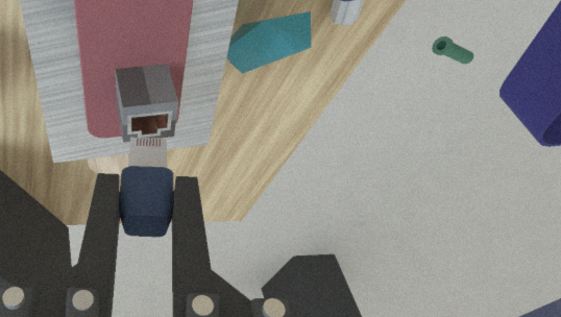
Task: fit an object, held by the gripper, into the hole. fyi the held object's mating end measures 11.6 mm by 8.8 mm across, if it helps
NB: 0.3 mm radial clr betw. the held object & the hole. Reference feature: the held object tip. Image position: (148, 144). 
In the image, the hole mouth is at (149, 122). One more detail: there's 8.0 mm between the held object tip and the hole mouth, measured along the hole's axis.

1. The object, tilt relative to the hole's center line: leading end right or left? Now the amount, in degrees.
10° right
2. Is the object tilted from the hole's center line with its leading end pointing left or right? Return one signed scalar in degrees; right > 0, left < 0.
10
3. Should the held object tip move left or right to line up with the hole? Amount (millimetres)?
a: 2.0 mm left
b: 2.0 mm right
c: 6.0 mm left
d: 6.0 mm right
b
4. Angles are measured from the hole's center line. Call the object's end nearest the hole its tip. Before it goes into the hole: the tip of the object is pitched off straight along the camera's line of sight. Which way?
Away from the lens
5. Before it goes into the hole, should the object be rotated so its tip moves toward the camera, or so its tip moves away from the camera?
It should be rotated so its tip moves toward the camera.
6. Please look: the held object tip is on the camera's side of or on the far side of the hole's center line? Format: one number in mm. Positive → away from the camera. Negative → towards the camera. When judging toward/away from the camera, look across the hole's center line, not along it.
1.1
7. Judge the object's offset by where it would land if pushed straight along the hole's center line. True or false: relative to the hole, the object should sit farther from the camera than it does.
False
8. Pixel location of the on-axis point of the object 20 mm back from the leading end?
(146, 192)
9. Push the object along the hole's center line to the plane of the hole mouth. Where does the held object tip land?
(144, 126)
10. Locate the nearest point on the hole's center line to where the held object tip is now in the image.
(154, 141)
